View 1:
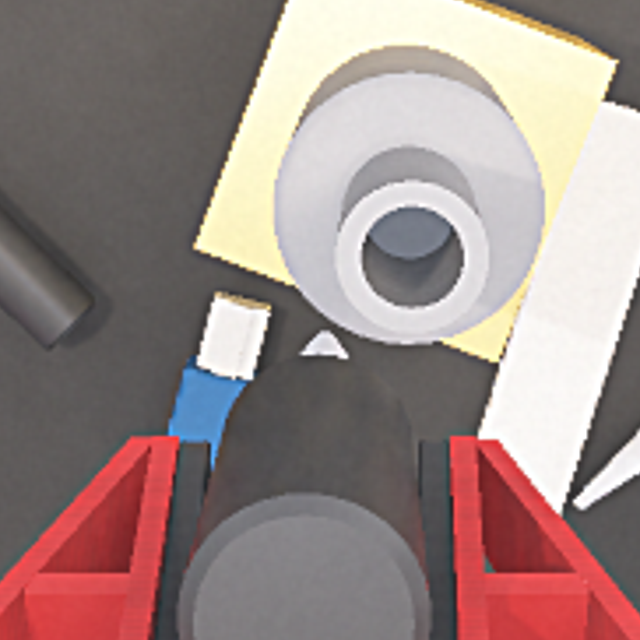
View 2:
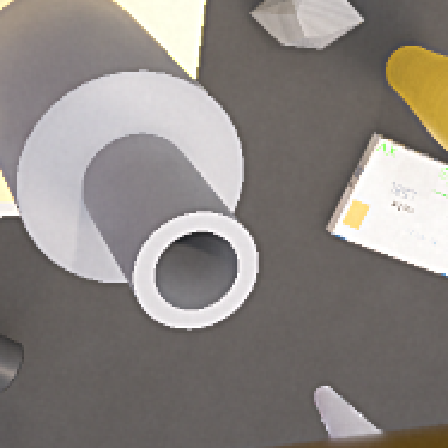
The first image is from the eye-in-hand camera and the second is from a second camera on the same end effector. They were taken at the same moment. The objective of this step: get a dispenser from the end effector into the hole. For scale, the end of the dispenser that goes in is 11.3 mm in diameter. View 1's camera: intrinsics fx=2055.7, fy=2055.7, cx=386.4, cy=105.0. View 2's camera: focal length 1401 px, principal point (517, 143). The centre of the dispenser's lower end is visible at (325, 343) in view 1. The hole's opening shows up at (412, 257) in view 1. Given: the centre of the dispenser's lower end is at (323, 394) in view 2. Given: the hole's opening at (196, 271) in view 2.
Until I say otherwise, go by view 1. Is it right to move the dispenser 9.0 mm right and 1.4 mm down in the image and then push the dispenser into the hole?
Yes. It's already straight, so go ahead.
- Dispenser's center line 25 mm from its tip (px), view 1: (320, 406)
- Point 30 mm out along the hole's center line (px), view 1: (415, 303)
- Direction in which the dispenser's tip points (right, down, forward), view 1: [-0.01, -0.09, 1.00]
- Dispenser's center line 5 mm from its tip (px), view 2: (338, 416)
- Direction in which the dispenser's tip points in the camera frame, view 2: [-0.46, -0.32, 0.83]
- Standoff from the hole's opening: 57.7 mm
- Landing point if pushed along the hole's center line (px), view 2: (190, 215)
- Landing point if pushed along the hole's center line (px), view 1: (339, 246)
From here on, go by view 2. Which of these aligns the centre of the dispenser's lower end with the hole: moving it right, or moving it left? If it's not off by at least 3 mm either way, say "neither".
neither
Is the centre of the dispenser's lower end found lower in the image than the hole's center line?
No
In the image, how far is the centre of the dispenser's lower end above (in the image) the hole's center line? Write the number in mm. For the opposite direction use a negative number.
+9.1
